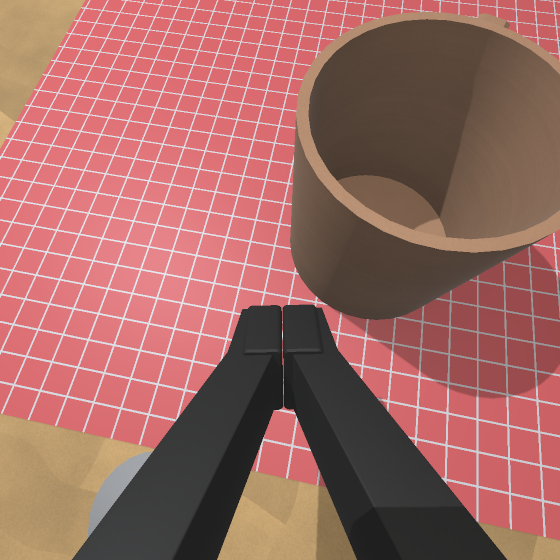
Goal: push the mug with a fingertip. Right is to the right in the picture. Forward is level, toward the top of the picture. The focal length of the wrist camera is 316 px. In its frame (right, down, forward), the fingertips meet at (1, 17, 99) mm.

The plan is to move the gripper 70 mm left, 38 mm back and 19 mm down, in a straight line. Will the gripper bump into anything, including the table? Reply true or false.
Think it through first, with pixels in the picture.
Path of the gripper's tip: (282, 334) to (72, 457)
Height above the table: 55 mm to 36 mm
Nothing is in the way.
Answer: false

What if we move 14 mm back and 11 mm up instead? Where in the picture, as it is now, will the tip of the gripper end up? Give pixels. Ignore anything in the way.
(282, 379)

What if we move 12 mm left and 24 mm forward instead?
(247, 262)
